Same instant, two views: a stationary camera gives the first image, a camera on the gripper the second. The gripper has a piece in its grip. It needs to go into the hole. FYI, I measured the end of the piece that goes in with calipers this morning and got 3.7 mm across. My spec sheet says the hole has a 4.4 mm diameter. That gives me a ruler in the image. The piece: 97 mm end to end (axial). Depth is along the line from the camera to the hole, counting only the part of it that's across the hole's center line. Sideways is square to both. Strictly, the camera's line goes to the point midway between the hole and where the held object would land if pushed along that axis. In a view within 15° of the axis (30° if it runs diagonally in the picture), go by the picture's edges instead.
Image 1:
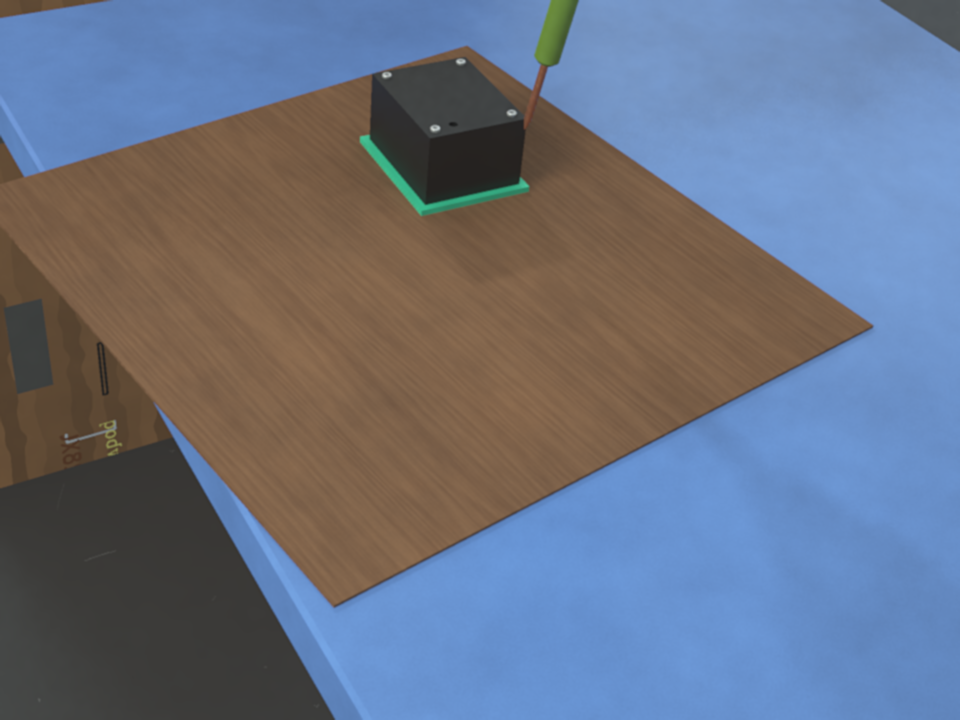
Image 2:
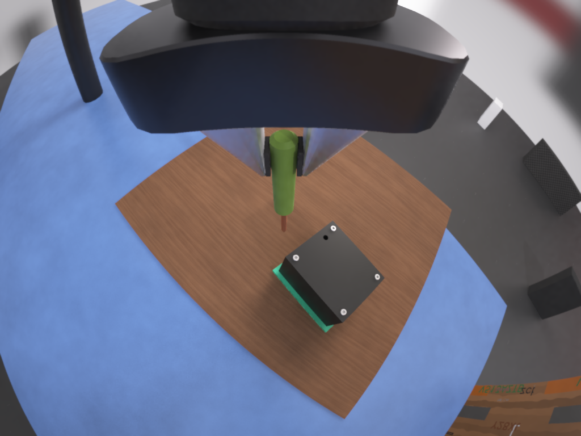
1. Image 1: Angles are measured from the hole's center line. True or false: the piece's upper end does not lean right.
false
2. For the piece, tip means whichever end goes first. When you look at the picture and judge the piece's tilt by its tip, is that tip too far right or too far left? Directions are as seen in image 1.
The tip is too far left.
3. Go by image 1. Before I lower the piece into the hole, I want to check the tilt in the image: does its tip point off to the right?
No
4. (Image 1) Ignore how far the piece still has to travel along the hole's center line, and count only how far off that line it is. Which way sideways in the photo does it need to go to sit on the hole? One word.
left
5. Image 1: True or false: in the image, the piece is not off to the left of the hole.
True
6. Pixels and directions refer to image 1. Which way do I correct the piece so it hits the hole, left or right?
left
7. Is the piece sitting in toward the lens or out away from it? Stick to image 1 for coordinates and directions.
in
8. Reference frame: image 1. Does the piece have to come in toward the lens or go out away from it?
out
